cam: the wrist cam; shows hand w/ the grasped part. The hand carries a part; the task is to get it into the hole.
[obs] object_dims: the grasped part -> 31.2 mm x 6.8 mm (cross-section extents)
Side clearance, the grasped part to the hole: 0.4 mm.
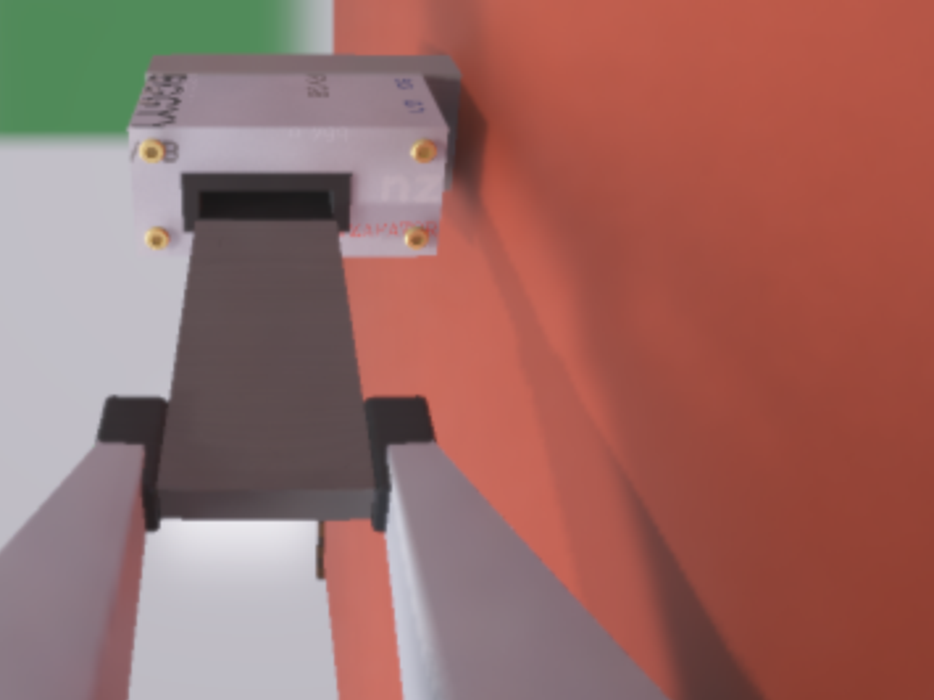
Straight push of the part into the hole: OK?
Yes. It's lined up and straight, so guide it straight in.
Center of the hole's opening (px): [266, 204]
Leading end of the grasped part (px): [266, 233]
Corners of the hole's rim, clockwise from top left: [198, 190], [334, 190], [333, 219], [199, 218]
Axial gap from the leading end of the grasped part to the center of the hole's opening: 14 mm
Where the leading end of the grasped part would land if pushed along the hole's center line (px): [266, 204]
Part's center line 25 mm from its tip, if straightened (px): [265, 294]
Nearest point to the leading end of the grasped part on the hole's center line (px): [266, 234]
